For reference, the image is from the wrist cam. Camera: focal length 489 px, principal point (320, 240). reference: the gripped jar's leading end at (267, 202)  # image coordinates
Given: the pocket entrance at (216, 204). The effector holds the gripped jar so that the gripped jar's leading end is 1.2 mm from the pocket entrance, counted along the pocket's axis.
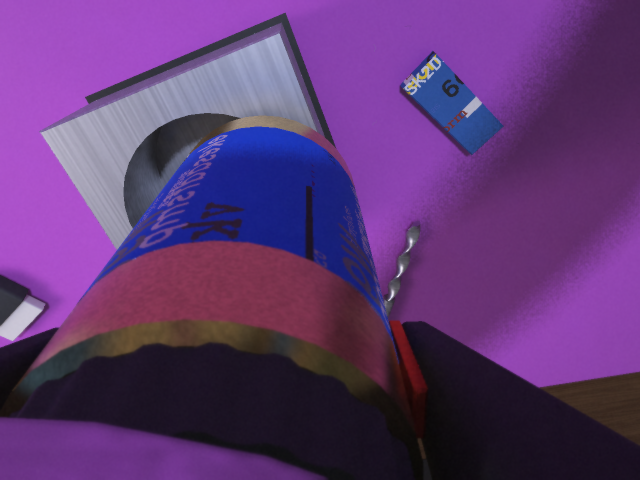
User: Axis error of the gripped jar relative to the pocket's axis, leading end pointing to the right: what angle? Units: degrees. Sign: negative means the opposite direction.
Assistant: 2

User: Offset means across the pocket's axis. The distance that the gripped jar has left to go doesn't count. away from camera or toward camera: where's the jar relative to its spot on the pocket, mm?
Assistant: toward camera, 4.9 mm

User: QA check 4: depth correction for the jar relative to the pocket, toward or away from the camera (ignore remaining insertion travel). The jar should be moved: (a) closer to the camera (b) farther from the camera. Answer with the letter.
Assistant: b
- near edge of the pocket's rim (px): (233, 116)
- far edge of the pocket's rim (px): (202, 279)
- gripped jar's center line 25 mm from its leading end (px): (261, 236)
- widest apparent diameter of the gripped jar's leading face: 164 px
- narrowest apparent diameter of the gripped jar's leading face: 151 px
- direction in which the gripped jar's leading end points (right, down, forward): [-0.02, -0.45, 0.89]
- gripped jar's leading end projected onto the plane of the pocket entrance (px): (268, 201)
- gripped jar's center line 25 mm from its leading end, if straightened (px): (265, 236)
